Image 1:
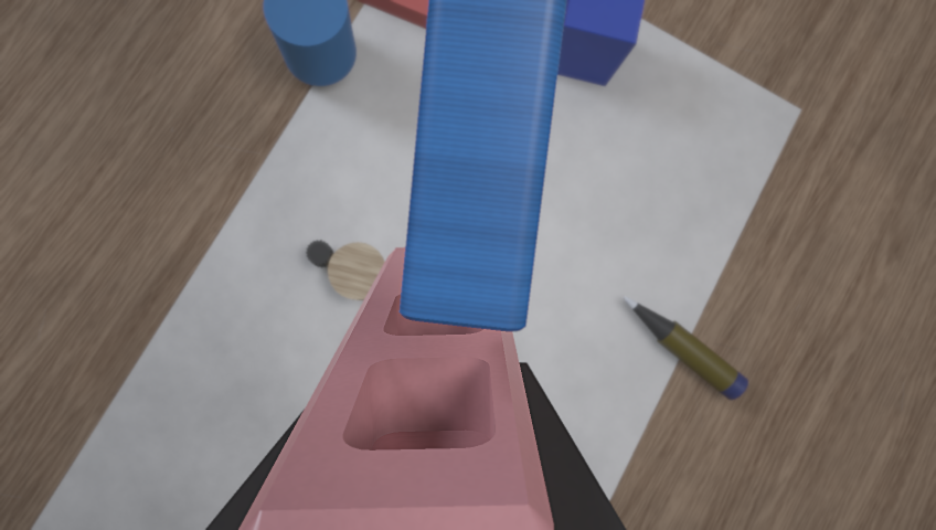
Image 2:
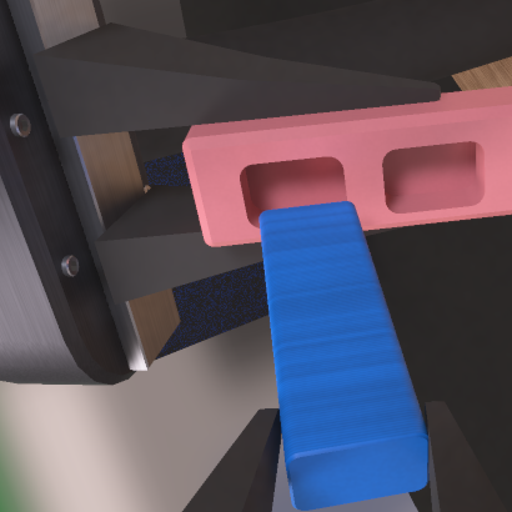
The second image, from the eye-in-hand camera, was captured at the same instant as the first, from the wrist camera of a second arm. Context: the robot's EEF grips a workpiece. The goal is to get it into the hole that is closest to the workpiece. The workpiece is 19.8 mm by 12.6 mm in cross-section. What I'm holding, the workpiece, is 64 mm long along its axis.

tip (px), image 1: x=465, y=306
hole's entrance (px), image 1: x=424, y=396
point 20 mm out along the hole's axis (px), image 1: x=416, y=217
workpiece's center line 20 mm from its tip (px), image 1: x=485, y=123
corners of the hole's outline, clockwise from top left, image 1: x=371, y=359, x=488, y=356, x=497, y=447, x=336, y=451
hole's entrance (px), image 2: x=294, y=193
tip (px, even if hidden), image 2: x=309, y=230
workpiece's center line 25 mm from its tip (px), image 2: x=324, y=303
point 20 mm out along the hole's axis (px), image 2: x=291, y=233
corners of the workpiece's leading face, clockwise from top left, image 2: x=260, y=211, x=352, y=200, x=355, y=248, x=267, y=259
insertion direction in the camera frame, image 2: [-0.09, -0.50, 0.86]
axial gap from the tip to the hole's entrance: 9.4 mm
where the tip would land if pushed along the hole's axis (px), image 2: x=309, y=212
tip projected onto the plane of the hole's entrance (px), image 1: x=467, y=385
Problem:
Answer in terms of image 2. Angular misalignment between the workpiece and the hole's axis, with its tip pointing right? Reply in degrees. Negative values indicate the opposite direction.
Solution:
-7
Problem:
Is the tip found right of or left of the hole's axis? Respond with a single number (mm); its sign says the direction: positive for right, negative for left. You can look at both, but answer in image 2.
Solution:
3.4
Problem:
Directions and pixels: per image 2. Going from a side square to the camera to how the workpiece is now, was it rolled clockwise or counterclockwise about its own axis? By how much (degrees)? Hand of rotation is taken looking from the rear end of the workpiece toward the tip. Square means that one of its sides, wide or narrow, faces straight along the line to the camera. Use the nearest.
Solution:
5 degrees clockwise
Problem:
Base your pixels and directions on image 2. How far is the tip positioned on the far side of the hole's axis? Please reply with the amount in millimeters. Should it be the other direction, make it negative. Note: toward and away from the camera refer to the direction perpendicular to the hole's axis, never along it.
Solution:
4.2
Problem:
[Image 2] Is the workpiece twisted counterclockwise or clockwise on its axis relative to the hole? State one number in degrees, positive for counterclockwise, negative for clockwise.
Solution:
-3
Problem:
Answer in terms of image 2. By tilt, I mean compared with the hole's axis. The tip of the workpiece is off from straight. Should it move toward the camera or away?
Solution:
away
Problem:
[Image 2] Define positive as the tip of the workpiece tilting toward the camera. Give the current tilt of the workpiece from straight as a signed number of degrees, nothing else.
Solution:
6
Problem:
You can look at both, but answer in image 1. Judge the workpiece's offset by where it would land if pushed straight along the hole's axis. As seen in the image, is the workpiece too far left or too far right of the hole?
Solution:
Too far right
